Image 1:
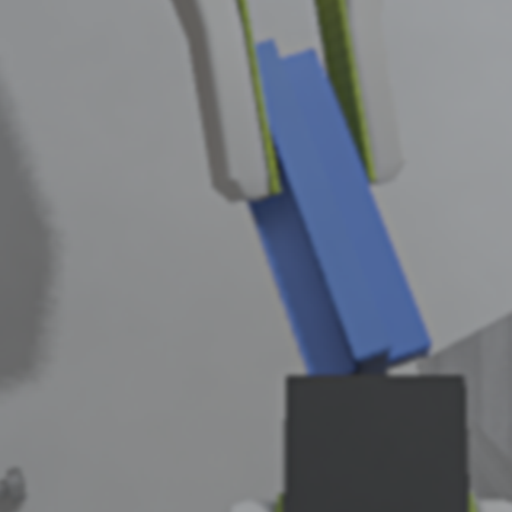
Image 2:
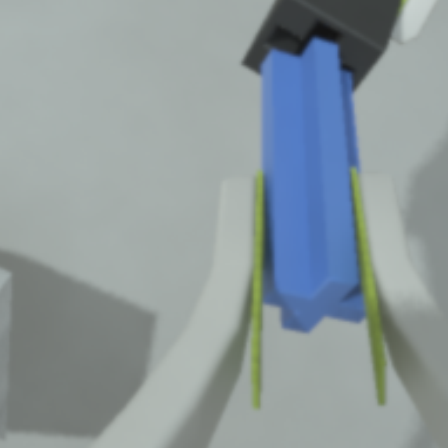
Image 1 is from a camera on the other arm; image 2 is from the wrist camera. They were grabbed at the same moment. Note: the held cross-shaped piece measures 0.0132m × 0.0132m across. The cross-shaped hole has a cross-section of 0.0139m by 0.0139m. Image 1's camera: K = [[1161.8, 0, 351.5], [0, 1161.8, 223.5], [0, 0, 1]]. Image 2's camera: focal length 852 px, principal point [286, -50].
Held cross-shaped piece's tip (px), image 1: [373, 372]
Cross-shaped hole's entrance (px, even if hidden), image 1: [373, 393]
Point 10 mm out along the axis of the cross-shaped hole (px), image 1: [373, 301]
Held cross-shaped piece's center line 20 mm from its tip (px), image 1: [311, 205]
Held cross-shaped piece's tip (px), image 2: [306, 67]
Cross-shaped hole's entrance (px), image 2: [310, 58]
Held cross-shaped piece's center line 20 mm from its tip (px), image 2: [312, 179]
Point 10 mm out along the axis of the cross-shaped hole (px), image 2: [292, 100]
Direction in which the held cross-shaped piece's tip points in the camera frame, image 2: [-0.02, -0.65, 0.76]
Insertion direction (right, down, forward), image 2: [0.28, -0.49, 0.82]
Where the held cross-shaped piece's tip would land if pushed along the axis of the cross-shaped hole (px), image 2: [310, 58]
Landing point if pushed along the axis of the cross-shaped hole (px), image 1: [373, 393]
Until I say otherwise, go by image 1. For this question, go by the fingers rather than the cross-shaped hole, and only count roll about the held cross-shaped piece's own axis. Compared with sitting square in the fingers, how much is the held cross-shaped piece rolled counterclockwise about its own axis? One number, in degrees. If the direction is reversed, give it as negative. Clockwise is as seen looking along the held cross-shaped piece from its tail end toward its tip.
-26
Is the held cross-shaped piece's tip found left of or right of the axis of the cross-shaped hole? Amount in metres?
0.0000 m
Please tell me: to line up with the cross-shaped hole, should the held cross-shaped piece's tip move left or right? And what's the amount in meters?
0.0000 m
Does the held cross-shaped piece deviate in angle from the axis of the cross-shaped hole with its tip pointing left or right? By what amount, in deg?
20 deg right
